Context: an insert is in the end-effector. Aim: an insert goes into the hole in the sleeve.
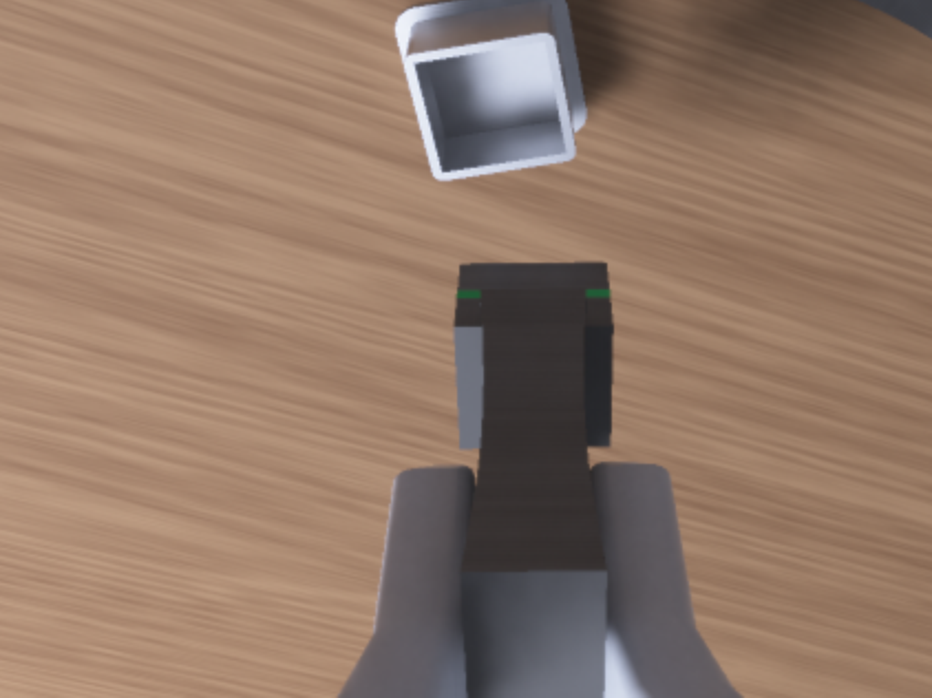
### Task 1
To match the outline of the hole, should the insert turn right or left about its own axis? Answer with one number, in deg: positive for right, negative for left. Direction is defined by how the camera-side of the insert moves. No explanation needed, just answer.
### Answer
-9.5
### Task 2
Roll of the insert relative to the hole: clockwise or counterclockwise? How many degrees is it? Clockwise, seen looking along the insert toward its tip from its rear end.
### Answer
clockwise, 9.5°
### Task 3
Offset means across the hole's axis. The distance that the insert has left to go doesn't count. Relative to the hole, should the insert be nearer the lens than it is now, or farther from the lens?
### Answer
Nearer
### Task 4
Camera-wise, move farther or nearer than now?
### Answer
Nearer
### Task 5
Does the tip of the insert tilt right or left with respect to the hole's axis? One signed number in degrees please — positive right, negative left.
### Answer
+0.8
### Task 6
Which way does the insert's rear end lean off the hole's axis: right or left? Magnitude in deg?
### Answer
left, 0.8°
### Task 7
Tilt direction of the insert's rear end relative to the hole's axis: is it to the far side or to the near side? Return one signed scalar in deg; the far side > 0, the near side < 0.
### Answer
-2.9
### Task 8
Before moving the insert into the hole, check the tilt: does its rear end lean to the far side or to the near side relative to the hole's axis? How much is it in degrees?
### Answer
near side, 2.9°
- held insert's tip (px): (534, 318)
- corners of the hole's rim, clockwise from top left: (413, 63), (544, 41), (566, 153), (441, 173)
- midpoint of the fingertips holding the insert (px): (532, 493)
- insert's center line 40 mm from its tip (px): (535, 631)
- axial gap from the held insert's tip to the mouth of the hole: 0.023 m
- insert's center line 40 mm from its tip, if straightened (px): (541, 648)
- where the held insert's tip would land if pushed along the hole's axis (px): (531, 202)
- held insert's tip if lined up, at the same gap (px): (487, 215)
